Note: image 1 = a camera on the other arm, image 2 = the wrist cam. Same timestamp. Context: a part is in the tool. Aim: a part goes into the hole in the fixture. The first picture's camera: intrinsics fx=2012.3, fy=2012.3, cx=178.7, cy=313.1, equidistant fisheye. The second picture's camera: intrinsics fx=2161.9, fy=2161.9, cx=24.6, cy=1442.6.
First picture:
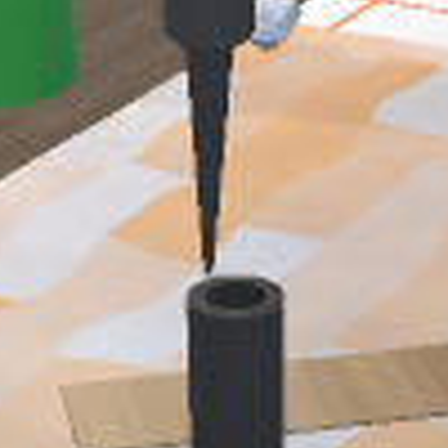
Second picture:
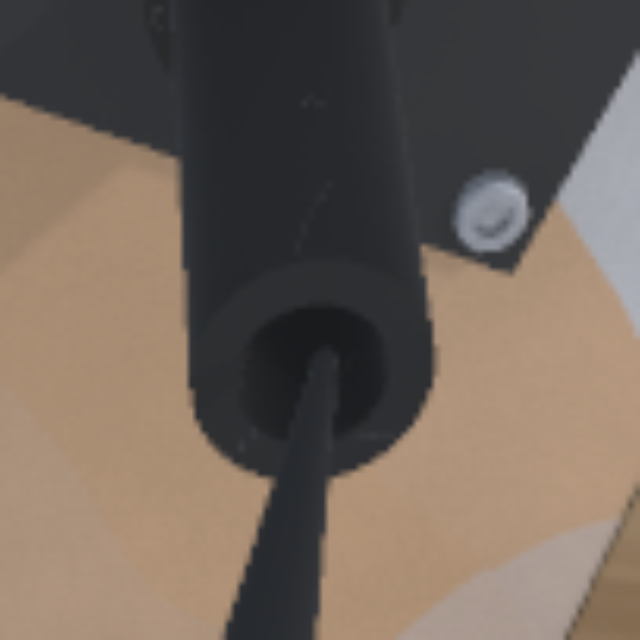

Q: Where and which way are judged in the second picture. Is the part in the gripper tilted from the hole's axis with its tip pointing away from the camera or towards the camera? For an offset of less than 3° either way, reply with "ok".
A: Away

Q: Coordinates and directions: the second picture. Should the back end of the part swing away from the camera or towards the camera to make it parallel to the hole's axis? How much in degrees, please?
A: 5° away

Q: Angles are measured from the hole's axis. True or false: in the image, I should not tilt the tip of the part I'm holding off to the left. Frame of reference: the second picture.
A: False

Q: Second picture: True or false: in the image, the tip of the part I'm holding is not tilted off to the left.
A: True

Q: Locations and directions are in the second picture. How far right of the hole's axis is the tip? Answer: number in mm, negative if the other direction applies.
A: 1.0

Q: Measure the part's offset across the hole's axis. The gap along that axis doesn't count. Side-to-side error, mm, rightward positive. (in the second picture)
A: 1.0 mm

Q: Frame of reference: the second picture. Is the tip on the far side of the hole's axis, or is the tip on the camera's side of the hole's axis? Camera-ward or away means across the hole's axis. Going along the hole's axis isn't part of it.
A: Camera's side

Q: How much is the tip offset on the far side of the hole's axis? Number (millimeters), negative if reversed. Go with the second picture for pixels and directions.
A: -4.8

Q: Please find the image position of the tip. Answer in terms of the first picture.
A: (208, 273)

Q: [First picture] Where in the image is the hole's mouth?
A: (235, 295)

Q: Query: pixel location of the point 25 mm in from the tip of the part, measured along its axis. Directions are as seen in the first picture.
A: (209, 149)

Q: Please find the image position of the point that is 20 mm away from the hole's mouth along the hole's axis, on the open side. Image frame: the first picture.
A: (234, 188)

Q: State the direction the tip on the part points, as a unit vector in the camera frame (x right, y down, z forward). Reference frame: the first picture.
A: [0.01, 0.79, 0.61]

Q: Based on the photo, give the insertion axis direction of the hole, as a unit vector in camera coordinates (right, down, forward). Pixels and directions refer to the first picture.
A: [0.02, 0.89, 0.45]

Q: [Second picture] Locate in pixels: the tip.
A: (325, 359)

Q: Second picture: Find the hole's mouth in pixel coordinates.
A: (311, 376)

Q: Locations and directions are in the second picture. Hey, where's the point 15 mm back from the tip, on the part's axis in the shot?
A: (297, 500)

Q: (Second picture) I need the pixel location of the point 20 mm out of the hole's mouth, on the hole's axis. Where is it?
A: (330, 575)

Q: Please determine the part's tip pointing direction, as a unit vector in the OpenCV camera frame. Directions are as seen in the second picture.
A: [0.19, -0.84, 0.51]

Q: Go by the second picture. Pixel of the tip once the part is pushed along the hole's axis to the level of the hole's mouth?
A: (320, 310)

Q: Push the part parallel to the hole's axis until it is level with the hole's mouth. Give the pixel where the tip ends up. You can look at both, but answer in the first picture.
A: (209, 300)

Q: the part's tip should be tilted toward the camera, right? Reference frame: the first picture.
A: yes

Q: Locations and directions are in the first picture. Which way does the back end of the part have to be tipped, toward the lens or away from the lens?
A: Away from the lens
